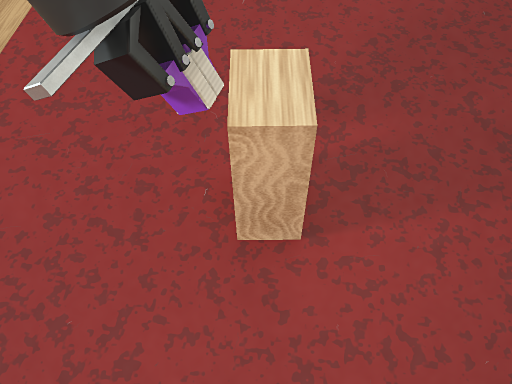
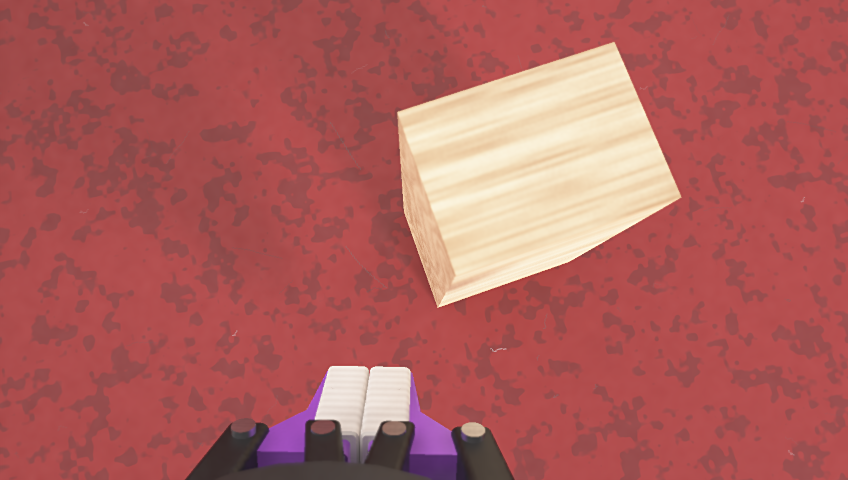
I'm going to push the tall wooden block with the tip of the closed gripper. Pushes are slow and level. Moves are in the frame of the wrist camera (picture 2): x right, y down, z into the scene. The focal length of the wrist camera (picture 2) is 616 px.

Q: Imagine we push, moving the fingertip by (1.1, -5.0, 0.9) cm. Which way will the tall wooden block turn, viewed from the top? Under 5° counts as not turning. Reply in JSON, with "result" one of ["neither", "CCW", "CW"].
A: {"result": "CW"}

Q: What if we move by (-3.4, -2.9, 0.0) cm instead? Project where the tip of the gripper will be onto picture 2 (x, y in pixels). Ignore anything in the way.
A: (226, 286)
